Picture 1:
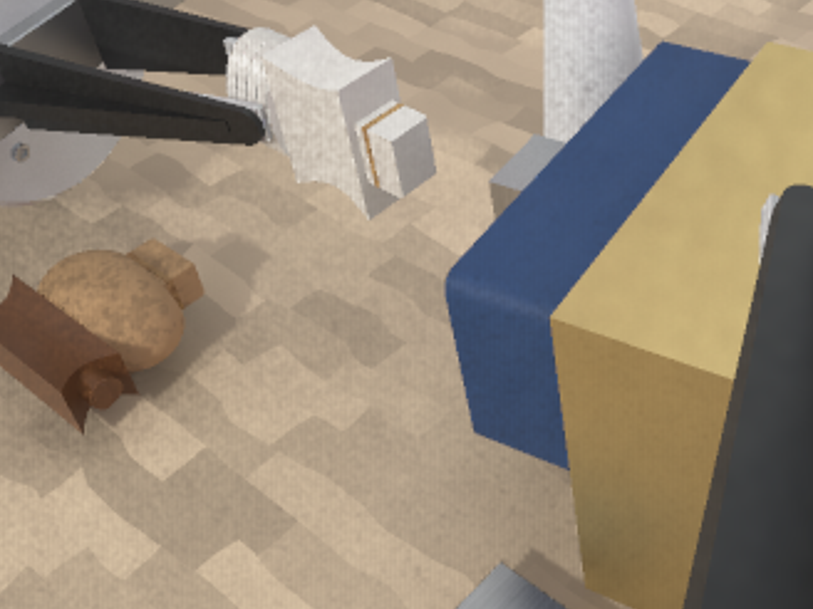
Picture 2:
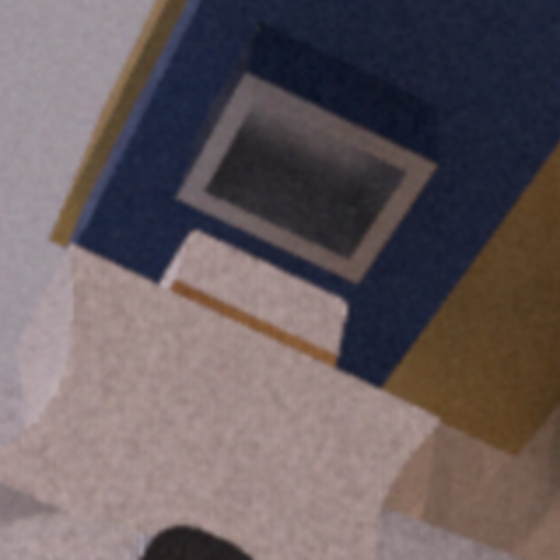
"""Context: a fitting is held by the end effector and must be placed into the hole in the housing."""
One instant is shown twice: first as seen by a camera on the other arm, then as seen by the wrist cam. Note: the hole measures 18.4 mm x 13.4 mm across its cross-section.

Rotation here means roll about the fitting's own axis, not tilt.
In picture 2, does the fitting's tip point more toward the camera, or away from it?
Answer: Away

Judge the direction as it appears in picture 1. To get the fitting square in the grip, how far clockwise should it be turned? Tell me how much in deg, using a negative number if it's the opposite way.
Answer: 0

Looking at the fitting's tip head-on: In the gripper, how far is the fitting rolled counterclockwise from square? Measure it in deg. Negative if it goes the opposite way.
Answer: 0
